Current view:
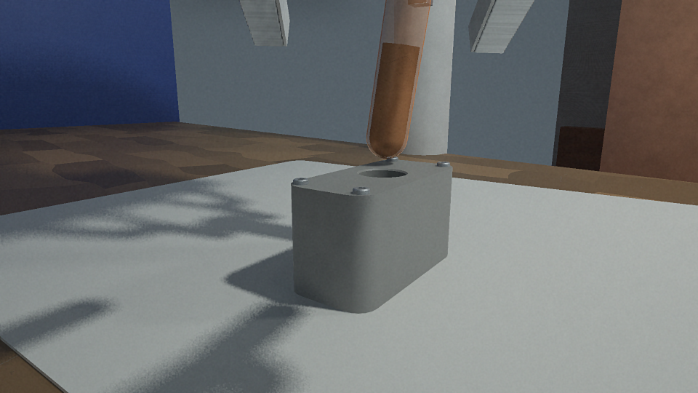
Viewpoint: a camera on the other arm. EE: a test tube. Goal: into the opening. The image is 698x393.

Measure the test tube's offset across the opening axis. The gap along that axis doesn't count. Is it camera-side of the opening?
No.
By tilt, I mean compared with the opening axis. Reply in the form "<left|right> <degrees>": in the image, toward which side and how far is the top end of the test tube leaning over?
right 7.5
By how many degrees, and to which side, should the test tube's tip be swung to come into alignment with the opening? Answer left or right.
7.5 degrees, right
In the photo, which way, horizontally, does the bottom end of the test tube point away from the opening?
Left
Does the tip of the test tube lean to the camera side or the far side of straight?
It leans to the far side, by 2.5°.
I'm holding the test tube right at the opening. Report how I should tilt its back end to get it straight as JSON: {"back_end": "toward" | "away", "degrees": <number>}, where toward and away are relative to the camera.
{"back_end": "away", "degrees": 2.5}
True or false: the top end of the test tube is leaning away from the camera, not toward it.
False
